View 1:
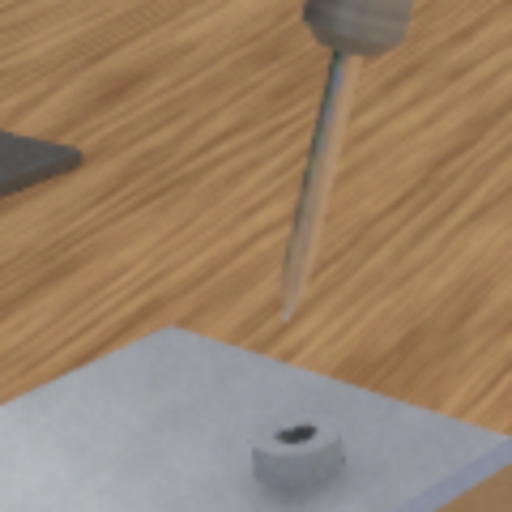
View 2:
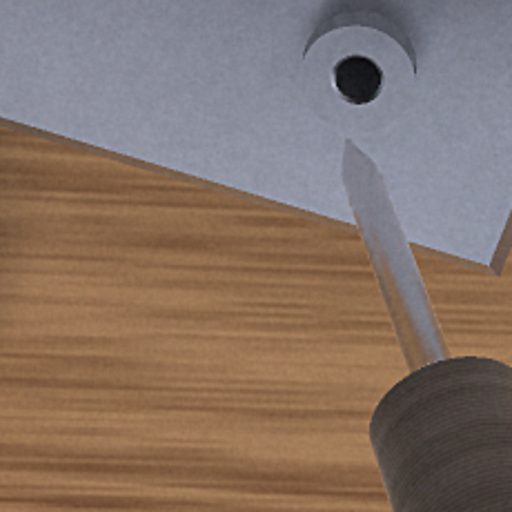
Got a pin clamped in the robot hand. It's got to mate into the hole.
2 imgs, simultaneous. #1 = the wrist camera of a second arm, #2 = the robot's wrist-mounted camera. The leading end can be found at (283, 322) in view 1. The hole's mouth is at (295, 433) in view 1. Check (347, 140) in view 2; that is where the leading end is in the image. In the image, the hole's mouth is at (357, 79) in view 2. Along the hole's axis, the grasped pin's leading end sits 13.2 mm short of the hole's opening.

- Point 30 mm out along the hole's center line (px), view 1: (264, 171)
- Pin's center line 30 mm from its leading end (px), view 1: (349, 45)
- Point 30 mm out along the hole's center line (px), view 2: (333, 231)
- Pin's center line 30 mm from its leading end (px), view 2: (444, 400)
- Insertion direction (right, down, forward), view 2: [-0.09, -0.44, 0.90]
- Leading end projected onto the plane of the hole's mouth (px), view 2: (356, 81)
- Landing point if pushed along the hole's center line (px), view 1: (297, 433)

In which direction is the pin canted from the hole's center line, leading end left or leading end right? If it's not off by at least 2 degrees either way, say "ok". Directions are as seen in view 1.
Left

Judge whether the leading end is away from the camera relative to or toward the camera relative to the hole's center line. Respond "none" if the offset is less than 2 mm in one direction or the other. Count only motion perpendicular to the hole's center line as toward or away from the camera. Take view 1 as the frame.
none

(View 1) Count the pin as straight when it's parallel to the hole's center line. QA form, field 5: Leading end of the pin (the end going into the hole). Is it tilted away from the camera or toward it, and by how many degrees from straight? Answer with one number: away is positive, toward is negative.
-7°
